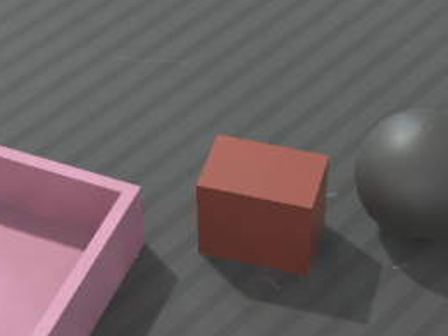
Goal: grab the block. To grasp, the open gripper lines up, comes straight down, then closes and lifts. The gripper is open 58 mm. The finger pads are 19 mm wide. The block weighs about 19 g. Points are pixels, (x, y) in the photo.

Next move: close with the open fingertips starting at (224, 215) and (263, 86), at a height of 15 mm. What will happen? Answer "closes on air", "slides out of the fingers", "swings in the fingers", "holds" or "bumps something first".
bumps something first
